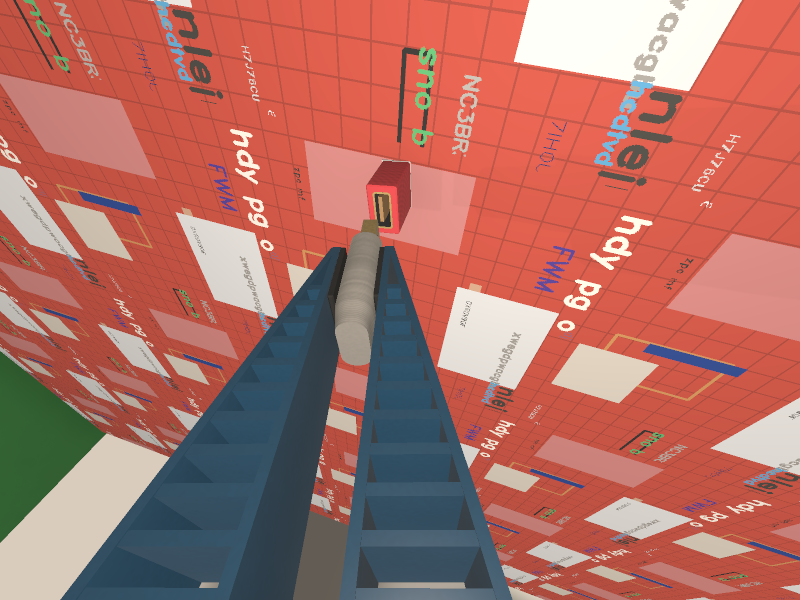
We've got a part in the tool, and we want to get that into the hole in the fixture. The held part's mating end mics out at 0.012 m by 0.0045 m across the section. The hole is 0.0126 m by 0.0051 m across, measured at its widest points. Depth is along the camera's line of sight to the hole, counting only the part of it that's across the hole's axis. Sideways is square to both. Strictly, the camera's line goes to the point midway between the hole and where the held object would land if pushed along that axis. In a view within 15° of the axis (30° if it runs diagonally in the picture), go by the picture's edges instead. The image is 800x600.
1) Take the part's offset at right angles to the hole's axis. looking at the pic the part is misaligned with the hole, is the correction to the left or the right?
to the left

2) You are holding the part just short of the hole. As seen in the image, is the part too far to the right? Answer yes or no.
Yes

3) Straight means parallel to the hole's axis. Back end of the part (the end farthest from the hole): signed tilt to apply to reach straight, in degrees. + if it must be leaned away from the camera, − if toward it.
7°

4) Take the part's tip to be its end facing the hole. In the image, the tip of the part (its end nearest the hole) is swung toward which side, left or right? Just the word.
left

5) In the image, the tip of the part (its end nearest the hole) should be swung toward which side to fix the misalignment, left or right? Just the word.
right
